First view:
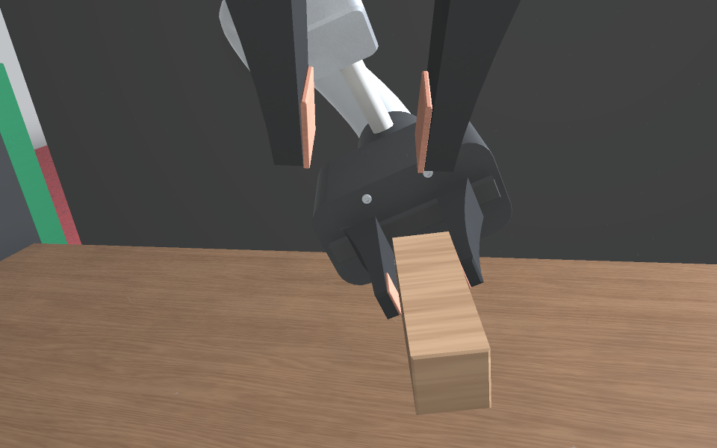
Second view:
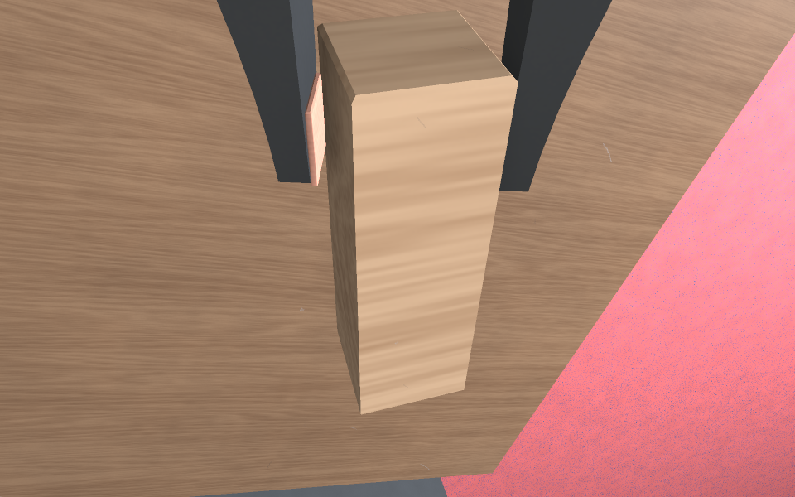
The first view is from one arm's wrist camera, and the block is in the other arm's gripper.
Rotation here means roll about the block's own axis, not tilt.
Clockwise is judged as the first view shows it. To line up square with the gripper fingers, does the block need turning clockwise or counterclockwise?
counterclockwise
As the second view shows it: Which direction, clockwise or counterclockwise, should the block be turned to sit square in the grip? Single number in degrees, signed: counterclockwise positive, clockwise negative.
-18
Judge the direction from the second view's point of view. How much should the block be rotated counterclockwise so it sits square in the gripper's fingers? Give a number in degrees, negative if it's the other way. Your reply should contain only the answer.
-18
